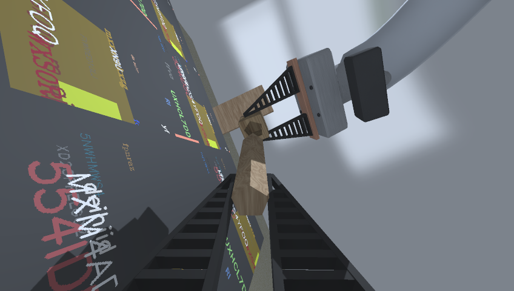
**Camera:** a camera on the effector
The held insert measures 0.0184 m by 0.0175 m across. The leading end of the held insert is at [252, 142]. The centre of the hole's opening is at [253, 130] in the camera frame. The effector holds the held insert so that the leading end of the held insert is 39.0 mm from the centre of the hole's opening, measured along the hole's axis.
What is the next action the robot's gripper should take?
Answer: Tilt the held insert's tail end 2° to the far side, pivoting on its tip. Twist it 21° counterclockwise, as seen from its tail end. Then slide it straight in.

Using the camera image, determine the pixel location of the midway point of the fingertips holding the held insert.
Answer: [251, 177]

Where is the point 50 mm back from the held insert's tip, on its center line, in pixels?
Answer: [251, 167]

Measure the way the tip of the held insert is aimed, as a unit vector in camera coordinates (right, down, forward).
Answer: [-0.01, -0.35, 0.94]

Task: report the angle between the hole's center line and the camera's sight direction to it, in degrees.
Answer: 18°

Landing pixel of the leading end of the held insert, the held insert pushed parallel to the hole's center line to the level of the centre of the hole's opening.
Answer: [254, 130]
